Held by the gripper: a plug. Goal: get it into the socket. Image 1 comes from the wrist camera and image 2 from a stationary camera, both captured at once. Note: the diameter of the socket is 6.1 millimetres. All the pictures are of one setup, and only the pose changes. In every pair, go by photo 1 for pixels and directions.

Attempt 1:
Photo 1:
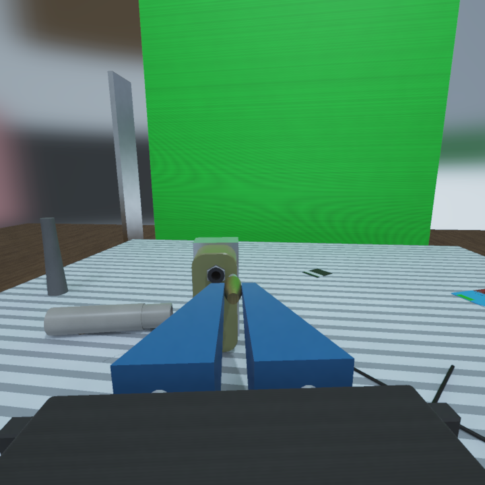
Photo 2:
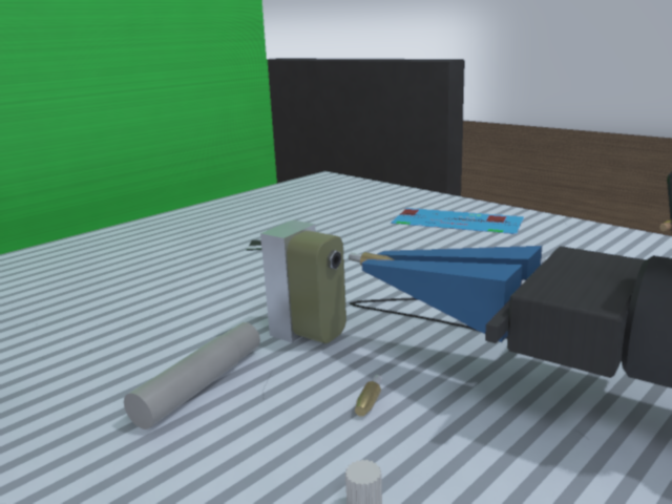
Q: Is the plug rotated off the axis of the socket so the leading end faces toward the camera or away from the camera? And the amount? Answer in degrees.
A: 0.0°
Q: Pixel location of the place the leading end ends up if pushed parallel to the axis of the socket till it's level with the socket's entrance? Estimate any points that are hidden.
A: (232, 276)

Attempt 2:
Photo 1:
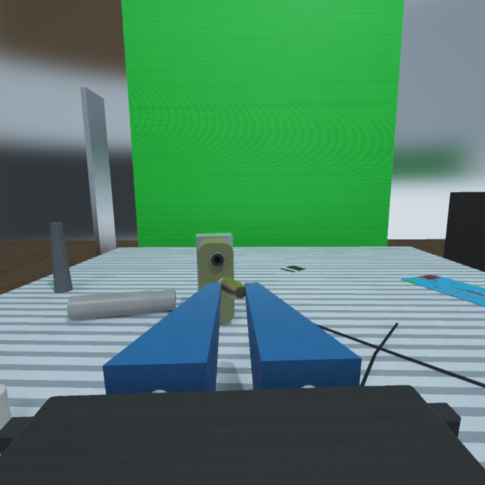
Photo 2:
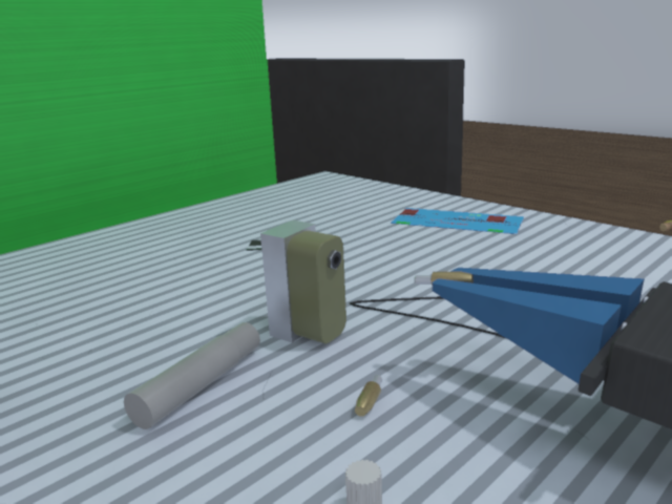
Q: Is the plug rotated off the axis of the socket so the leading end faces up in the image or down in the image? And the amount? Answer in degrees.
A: Down, 7.0°
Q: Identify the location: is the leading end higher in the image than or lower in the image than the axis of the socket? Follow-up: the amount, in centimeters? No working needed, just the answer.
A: Lower, 0.18 cm
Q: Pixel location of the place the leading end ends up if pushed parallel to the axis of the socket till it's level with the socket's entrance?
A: (217, 262)

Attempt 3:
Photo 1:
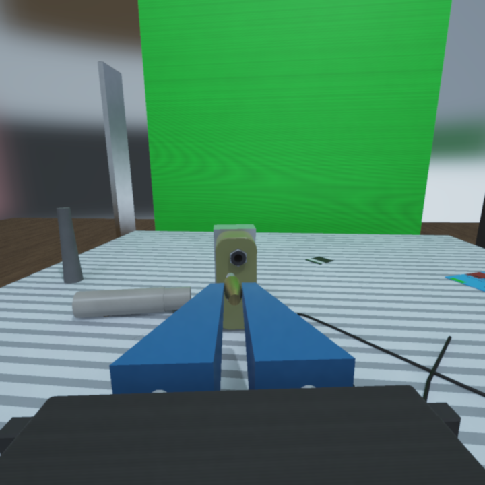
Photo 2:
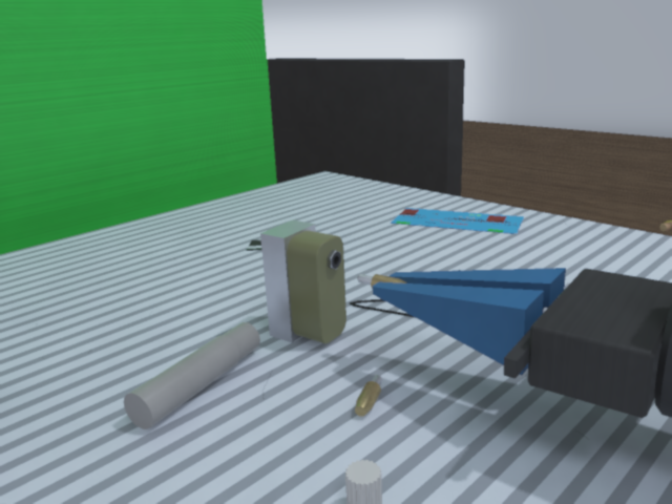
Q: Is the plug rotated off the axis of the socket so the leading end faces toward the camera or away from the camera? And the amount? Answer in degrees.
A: Toward, 1.6°
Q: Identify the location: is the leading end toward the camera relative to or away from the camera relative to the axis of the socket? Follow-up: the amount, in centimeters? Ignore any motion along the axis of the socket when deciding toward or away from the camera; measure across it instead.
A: Away, 0.49 cm
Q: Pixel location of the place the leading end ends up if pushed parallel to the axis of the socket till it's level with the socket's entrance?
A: (229, 266)

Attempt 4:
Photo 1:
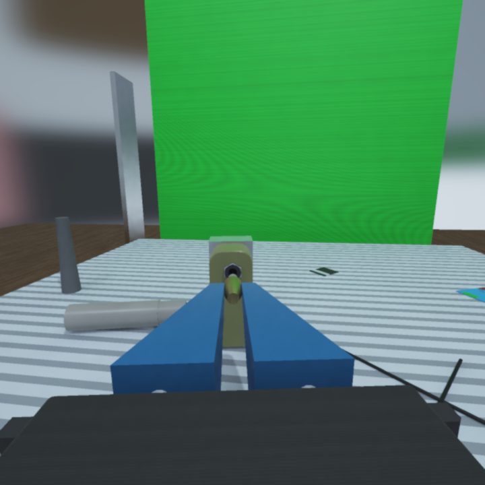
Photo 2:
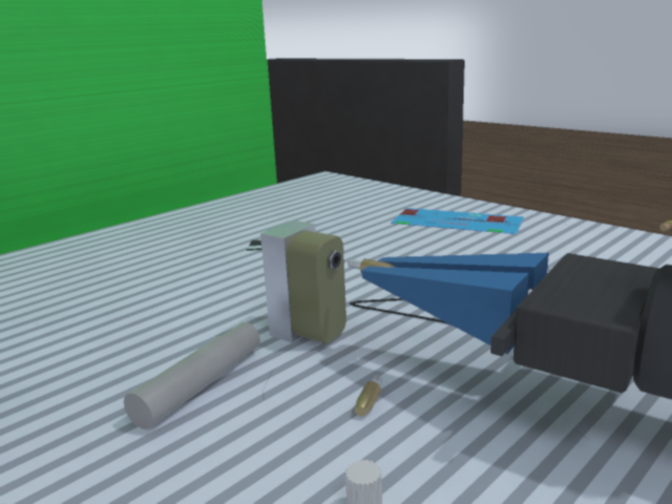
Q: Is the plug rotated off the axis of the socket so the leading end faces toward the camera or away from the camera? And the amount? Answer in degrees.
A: 0.0°
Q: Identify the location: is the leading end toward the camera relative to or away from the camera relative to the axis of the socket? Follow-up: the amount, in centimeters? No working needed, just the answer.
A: 0.00 cm
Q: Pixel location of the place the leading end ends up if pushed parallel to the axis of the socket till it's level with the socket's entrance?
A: (232, 272)

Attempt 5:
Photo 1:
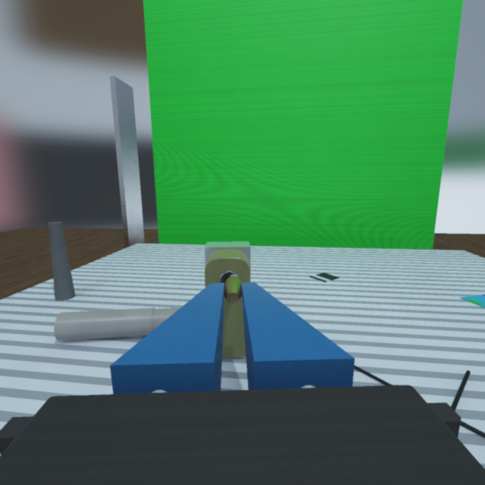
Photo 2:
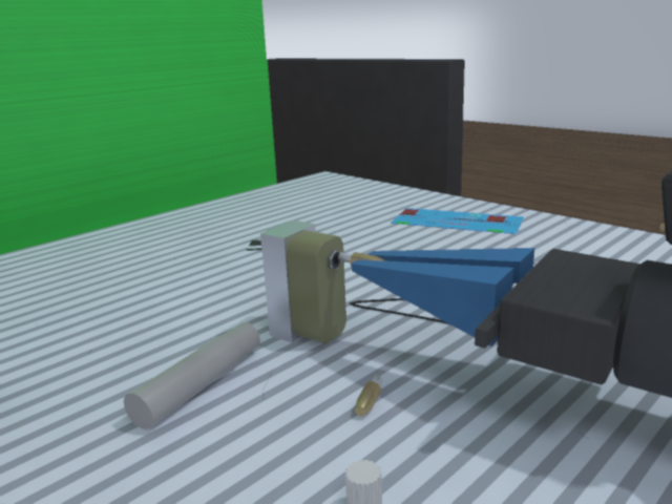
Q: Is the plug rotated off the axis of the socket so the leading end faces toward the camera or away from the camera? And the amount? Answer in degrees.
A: Away, 0.1°
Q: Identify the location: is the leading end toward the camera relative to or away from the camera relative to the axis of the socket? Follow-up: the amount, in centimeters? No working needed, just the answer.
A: Toward, 0.19 cm
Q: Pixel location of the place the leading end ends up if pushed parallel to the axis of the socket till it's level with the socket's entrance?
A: (233, 277)

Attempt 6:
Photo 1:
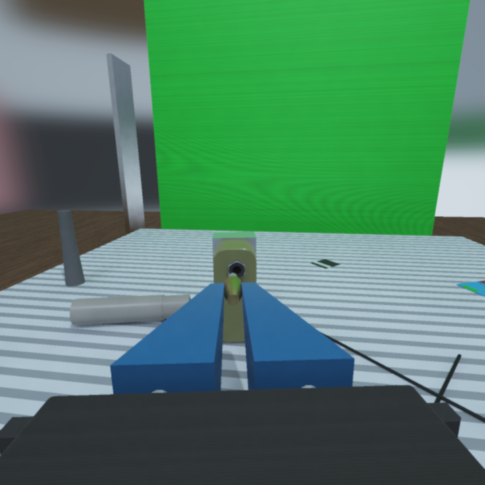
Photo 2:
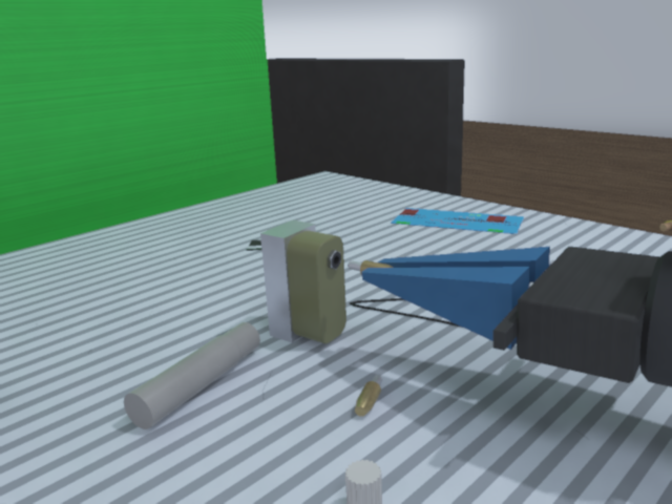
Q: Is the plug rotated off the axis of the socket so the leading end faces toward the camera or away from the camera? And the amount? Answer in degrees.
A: 0.0°
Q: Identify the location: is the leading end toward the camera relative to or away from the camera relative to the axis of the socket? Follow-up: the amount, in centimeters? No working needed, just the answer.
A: Toward, 0.03 cm
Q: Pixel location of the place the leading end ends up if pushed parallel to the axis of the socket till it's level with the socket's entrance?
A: (232, 270)
